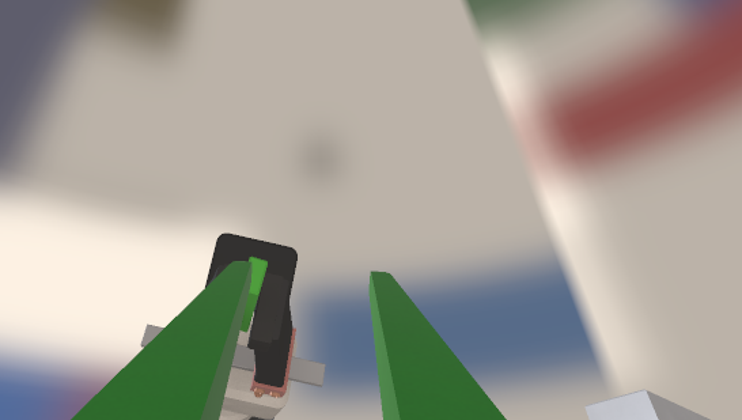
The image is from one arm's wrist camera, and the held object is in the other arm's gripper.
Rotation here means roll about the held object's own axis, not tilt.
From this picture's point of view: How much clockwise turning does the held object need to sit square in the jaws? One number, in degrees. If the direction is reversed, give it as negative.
-4
